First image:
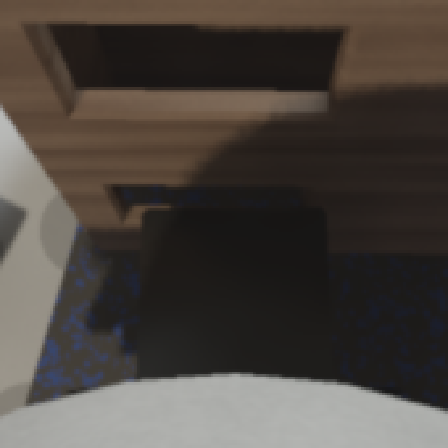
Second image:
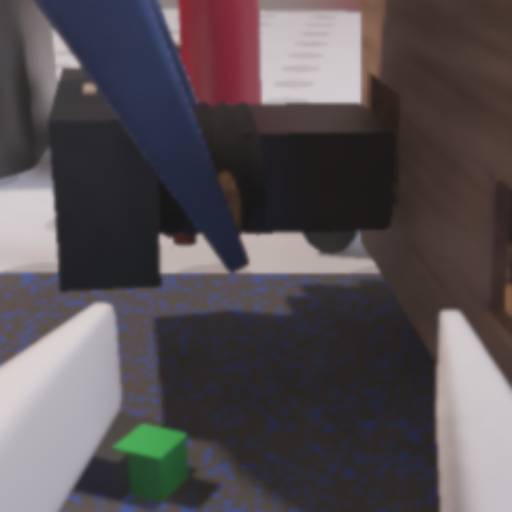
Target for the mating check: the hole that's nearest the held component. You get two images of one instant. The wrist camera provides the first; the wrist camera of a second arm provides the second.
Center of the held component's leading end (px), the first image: [234, 225]
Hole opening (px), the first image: [210, 207]
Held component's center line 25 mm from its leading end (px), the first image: [234, 363]
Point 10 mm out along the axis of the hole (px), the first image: [209, 262]
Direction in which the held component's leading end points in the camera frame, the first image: [-0.01, -0.95, 0.30]
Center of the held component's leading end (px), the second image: [378, 163]
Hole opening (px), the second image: [381, 135]
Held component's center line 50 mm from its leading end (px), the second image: [158, 167]
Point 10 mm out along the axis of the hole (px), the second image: [339, 137]
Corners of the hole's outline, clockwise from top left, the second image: [367, 73], [398, 99], [397, 203], [367, 166]
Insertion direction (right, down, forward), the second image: [0.97, -0.07, 0.23]
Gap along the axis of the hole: 1.8 mm
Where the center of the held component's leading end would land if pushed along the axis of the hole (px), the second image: [385, 163]
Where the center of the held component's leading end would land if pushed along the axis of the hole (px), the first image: [234, 215]

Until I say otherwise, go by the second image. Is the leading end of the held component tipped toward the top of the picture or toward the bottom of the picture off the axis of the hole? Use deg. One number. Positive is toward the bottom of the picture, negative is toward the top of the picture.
+2

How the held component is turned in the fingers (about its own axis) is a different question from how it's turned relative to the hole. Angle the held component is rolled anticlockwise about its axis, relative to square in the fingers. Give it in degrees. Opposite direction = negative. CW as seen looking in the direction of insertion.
0

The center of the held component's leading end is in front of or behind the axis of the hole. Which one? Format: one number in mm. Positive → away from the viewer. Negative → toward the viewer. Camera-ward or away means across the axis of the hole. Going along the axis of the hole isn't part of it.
-2.7

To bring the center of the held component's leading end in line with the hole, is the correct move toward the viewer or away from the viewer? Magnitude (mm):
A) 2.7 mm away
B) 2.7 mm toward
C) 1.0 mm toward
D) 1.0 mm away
A

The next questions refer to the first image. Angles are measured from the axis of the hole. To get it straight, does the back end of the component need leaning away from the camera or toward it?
Away from the camera

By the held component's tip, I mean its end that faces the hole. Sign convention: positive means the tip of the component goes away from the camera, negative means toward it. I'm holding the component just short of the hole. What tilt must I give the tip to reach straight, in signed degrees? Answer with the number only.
-2
